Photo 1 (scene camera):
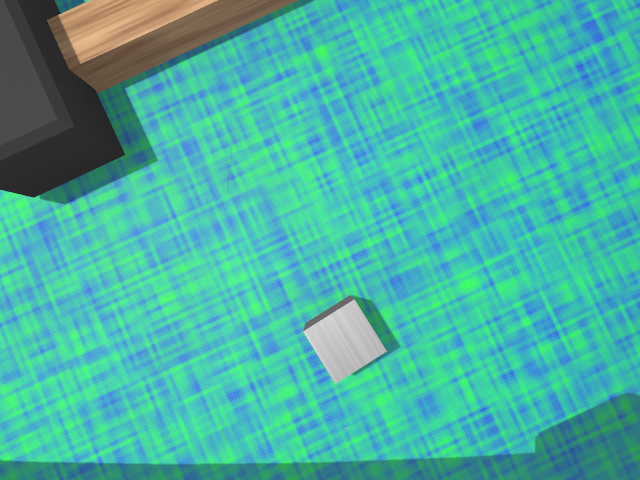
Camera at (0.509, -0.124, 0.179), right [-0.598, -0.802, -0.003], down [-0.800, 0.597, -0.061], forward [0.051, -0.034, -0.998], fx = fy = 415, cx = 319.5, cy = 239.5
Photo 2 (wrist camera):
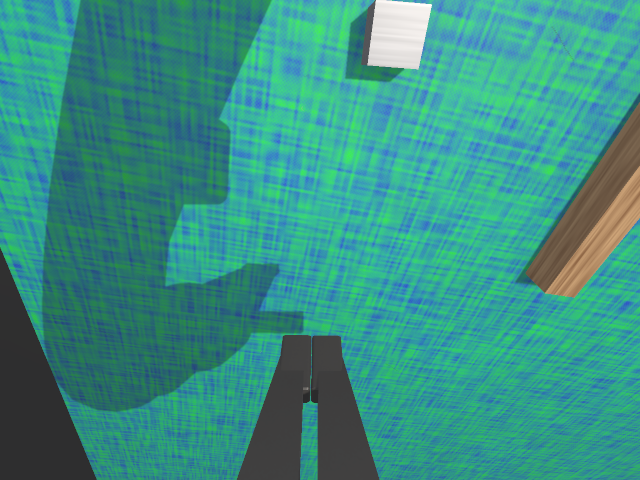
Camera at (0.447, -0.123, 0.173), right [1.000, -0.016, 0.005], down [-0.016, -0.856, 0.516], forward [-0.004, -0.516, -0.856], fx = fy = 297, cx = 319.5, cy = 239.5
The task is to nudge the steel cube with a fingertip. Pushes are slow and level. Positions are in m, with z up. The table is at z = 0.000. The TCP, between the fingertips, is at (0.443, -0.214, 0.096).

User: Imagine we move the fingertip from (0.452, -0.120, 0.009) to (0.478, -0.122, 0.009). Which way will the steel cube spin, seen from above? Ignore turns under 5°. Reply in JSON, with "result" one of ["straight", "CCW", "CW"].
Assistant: {"result": "CCW"}
